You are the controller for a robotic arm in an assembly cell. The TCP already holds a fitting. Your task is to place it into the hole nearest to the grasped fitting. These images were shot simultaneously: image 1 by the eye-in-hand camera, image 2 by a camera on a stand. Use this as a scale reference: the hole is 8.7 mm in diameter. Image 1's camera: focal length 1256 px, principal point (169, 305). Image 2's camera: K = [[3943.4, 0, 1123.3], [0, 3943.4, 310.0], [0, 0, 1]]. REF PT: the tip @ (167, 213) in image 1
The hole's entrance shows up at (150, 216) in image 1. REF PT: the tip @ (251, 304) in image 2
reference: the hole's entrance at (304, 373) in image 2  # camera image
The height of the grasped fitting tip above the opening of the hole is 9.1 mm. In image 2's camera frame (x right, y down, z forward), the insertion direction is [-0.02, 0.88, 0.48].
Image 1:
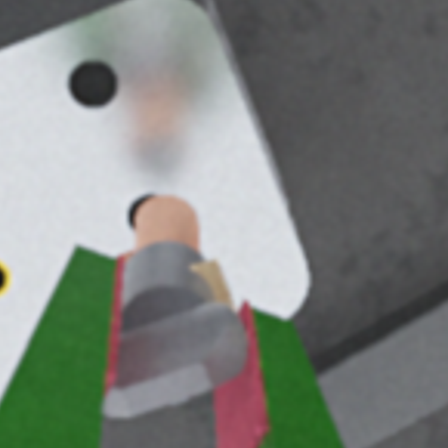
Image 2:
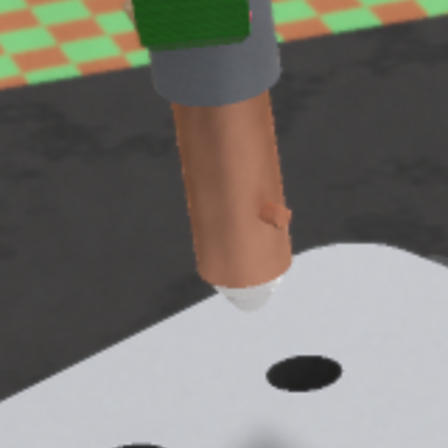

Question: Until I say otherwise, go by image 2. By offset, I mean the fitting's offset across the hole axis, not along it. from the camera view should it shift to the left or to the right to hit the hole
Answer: to the right
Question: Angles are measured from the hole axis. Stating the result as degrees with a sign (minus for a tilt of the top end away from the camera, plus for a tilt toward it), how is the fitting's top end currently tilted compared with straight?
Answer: +3°
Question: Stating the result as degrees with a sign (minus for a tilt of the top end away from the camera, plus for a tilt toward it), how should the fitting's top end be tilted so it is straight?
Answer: -3°
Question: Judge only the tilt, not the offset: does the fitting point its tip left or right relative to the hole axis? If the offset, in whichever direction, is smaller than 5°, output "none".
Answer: none
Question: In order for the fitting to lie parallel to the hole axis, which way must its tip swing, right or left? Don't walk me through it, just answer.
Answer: left
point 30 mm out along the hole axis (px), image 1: (155, 295)
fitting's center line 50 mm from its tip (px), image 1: (167, 345)
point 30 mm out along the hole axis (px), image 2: (283, 140)
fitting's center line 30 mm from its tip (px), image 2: (217, 74)
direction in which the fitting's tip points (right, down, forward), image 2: [0.01, 0.84, 0.54]
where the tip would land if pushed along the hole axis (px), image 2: (258, 373)
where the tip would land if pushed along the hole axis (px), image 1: (165, 191)
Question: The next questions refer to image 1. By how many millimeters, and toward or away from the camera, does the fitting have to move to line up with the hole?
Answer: 4.4 mm away from the camera.
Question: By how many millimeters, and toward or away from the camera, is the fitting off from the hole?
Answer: 4.4 mm toward the camera.
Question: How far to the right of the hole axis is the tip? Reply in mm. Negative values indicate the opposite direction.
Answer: +2.9
